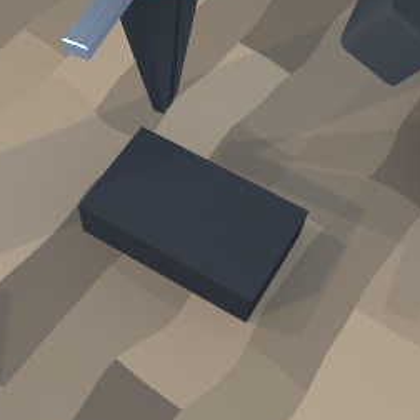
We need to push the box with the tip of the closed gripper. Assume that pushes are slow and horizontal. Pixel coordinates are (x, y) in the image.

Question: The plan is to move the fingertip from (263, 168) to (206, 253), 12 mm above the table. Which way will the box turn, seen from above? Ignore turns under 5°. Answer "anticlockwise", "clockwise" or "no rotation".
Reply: clockwise

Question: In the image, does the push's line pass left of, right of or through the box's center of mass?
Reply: Right of it

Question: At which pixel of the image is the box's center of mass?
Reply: (192, 221)
